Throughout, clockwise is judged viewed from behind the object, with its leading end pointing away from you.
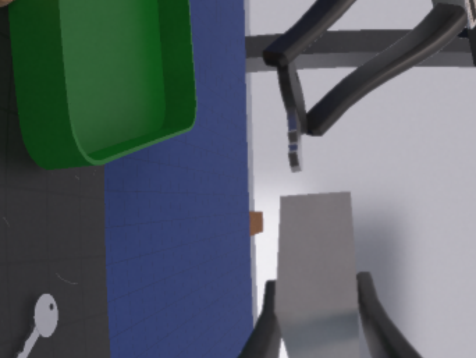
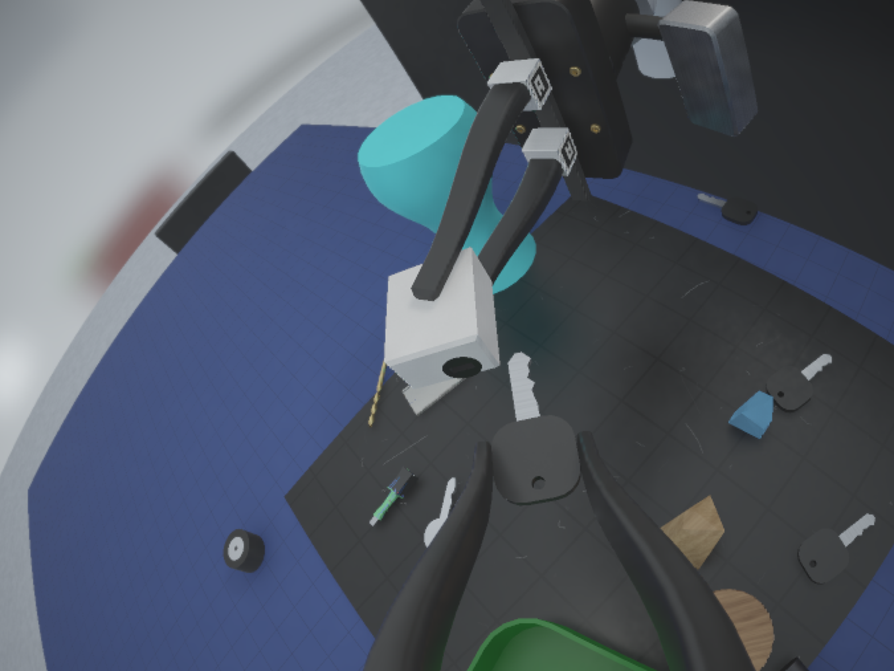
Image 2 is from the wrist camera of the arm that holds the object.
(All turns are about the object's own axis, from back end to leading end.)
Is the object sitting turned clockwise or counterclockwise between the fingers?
Counterclockwise
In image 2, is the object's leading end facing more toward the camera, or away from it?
Away
